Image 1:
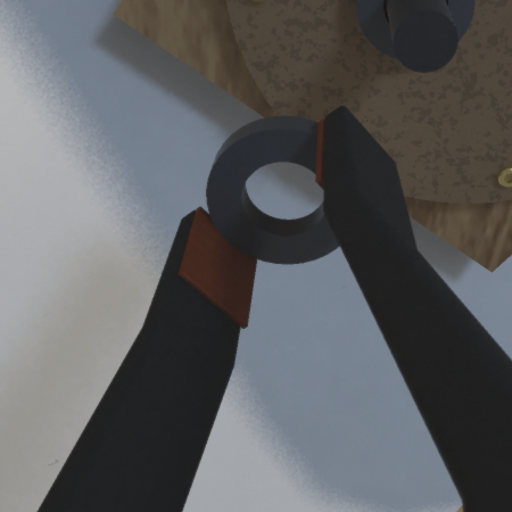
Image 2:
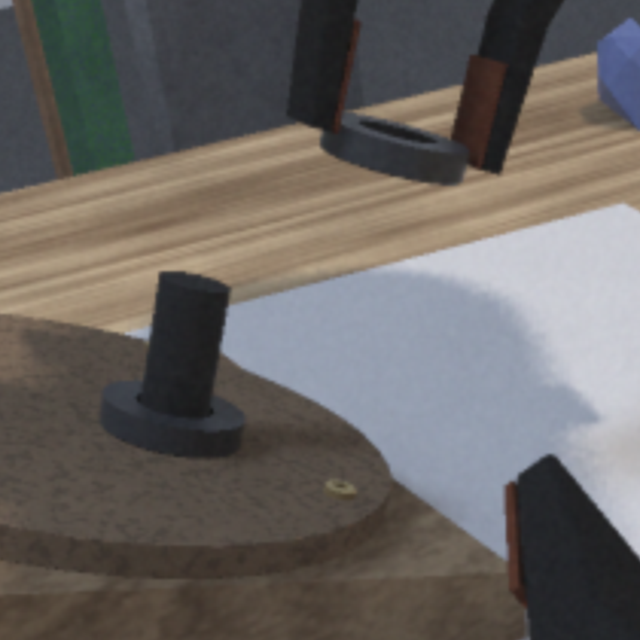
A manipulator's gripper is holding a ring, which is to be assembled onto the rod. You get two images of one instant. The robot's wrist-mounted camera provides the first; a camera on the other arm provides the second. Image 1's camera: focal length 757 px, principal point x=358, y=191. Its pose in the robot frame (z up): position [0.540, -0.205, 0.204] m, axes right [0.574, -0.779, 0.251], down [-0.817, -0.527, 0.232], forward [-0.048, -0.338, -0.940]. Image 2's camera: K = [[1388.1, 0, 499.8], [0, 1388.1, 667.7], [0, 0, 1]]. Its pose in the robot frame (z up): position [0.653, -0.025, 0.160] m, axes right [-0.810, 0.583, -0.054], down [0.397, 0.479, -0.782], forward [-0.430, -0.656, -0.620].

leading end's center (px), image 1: x=286, y=184
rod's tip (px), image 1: x=425, y=42
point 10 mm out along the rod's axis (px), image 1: x=430, y=61
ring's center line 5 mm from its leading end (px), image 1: x=284, y=198
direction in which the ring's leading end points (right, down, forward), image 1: [-0.02, -0.49, 0.87]
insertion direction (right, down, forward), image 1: [-0.02, -0.52, 0.85]
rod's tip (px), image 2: x=195, y=281
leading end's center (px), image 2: x=391, y=164
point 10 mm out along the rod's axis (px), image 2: x=204, y=224
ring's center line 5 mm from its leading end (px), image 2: x=397, y=134
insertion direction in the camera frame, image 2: [-0.25, 0.87, 0.41]
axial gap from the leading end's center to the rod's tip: 0.0267 m
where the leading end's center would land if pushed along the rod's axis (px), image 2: x=359, y=313
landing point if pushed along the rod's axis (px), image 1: x=295, y=116
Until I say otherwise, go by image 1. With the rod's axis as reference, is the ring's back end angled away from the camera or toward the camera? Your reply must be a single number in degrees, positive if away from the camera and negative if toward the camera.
-2
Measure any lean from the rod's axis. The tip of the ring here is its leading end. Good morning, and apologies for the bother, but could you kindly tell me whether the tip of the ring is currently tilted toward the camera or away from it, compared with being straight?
Away
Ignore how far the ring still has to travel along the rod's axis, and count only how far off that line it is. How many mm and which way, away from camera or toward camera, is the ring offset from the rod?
14.3 mm away from the camera.
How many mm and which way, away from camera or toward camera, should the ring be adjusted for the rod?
14.3 mm toward the camera.
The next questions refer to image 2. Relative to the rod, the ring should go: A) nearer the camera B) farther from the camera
A
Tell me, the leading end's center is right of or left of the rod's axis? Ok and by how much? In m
right, 0.0294 m
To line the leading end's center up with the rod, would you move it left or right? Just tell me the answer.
left
